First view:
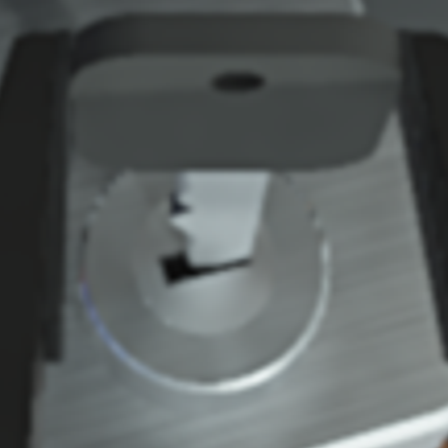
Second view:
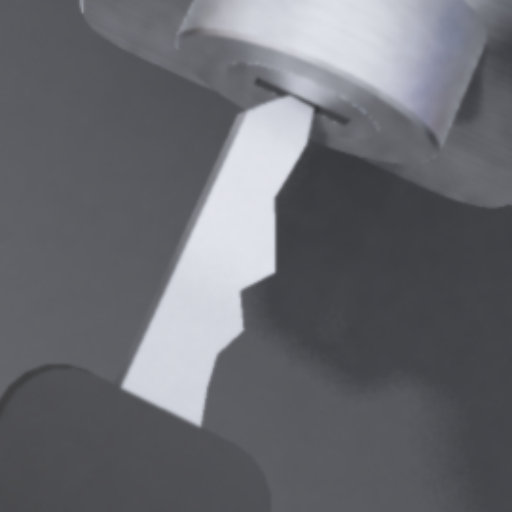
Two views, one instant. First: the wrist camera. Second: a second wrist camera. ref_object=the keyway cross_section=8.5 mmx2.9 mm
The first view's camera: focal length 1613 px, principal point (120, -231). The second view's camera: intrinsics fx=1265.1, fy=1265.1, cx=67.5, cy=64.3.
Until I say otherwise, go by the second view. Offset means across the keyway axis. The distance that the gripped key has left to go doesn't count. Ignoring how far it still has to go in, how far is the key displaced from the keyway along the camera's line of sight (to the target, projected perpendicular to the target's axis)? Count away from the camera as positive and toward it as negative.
+0.6 mm
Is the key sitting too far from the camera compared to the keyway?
Yes
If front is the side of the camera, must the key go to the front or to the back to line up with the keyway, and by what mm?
To the front, 0.6 mm.
